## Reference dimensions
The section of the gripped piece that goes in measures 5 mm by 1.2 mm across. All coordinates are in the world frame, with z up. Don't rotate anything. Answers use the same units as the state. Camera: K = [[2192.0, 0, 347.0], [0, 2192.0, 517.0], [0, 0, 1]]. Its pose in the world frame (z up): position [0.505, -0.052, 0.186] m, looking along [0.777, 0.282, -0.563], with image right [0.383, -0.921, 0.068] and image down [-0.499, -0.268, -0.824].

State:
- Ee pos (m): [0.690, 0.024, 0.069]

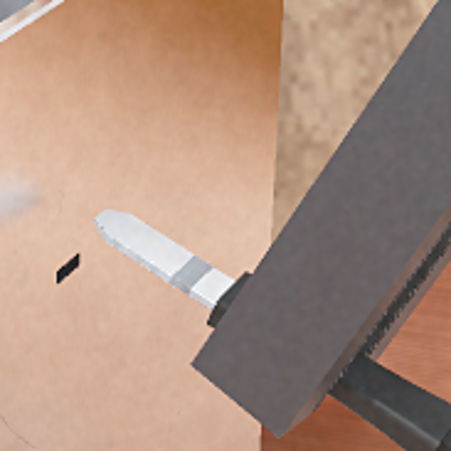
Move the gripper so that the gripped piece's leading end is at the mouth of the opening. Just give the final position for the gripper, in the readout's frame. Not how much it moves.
[0.690, 0.028, 0.062]
